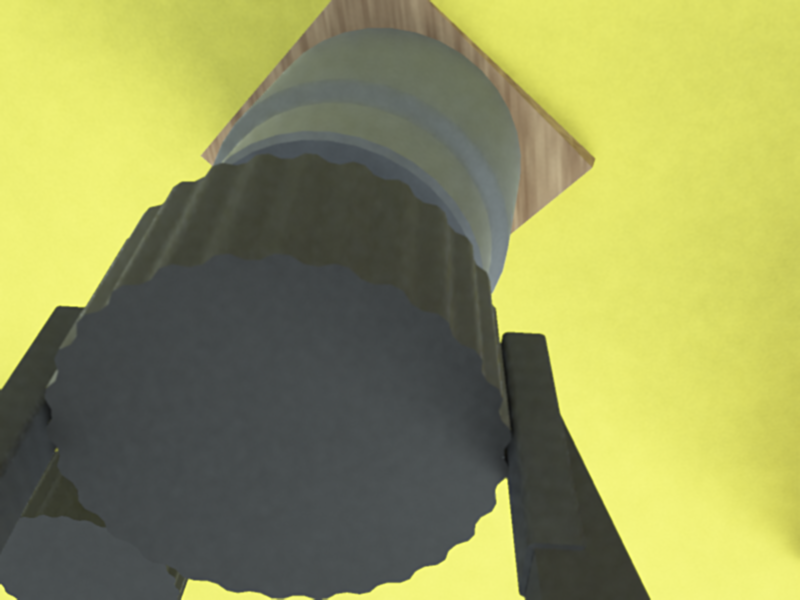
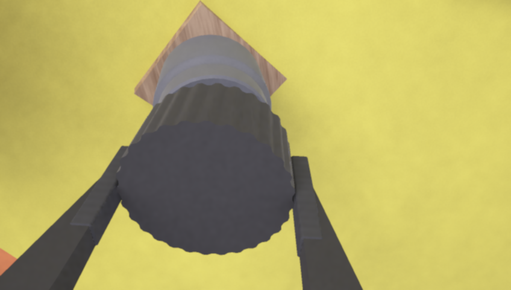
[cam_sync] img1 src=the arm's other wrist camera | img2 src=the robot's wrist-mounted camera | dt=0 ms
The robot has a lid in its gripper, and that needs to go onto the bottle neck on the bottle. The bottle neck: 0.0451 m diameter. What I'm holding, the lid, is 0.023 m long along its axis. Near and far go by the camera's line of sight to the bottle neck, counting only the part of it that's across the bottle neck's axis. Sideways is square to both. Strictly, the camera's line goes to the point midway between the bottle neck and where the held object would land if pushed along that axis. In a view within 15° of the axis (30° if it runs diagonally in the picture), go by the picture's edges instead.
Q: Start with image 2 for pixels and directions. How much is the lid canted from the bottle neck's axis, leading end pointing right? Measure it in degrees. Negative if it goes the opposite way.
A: +9

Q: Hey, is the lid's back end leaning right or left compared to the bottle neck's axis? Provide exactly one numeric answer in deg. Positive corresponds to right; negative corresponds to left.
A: -9

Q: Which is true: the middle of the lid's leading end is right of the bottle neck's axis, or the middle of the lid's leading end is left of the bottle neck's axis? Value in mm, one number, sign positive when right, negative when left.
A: 0.0

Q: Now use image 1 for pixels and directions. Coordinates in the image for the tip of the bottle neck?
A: (330, 278)

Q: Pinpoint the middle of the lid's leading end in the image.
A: (305, 330)

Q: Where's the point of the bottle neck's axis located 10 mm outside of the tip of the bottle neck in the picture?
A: (312, 316)

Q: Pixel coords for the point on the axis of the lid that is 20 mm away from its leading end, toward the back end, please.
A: (283, 432)

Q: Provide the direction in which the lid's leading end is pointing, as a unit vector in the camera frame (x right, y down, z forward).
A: [0.03, -0.55, 0.83]

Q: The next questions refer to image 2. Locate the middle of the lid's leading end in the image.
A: (215, 151)

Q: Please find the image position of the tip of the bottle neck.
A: (214, 131)

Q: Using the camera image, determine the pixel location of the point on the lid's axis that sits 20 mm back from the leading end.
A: (207, 190)

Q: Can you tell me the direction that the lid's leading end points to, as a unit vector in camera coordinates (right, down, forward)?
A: [0.03, -0.55, 0.83]

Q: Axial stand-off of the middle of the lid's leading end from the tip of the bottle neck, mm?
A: 13.4 mm

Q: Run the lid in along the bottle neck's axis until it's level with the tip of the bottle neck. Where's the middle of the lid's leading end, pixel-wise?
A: (214, 131)

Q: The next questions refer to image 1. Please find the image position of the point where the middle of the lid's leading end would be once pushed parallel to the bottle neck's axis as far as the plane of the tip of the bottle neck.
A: (330, 278)

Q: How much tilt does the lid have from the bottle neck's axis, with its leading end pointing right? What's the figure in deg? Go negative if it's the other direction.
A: -8

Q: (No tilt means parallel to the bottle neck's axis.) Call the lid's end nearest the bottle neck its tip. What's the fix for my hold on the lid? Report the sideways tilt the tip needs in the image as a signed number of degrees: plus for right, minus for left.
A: 8°
